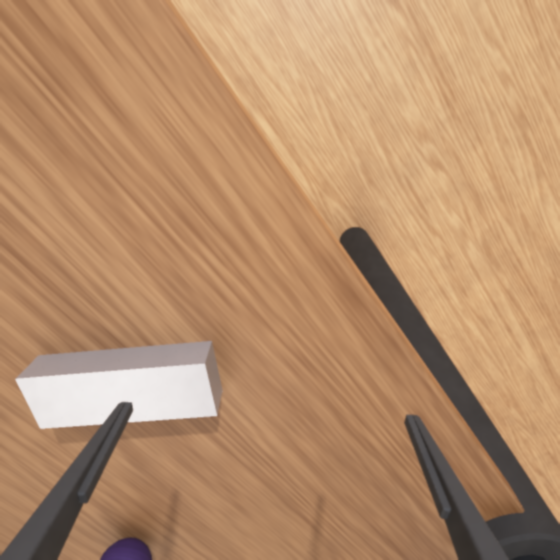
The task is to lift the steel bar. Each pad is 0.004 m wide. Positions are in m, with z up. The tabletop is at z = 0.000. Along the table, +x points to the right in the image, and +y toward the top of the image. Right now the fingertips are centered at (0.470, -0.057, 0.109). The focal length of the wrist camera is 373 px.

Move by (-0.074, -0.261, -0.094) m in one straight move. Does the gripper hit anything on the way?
Yes

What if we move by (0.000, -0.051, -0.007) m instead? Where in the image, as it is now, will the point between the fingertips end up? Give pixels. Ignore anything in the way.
(271, 489)

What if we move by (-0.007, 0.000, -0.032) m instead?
(256, 356)

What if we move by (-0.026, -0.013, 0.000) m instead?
(199, 437)

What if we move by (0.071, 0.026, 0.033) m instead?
(556, 431)

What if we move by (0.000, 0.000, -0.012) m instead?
(270, 388)

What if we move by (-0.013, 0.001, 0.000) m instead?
(232, 410)
